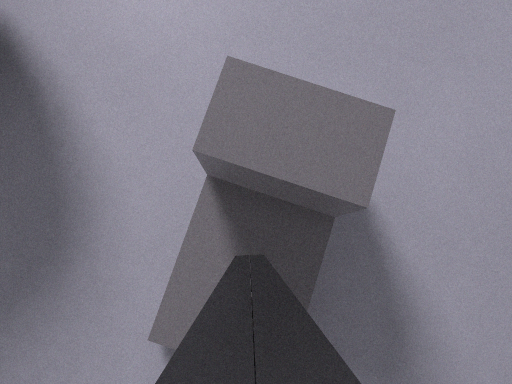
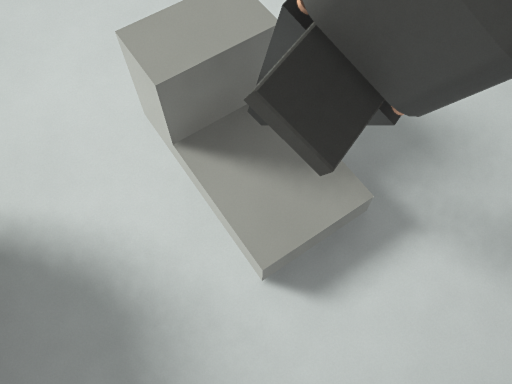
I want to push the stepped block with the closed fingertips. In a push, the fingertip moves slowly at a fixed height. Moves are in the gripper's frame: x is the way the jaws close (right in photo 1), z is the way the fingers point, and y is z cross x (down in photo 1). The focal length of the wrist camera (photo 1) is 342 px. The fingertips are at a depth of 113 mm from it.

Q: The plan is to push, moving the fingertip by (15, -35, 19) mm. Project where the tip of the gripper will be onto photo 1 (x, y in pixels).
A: (289, 144)

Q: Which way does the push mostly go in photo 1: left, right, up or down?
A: up

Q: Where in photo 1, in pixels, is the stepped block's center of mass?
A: (270, 198)

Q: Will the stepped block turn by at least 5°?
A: No

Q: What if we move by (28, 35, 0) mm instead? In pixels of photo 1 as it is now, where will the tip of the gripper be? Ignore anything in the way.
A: (328, 342)

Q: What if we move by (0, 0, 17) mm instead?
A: (248, 237)
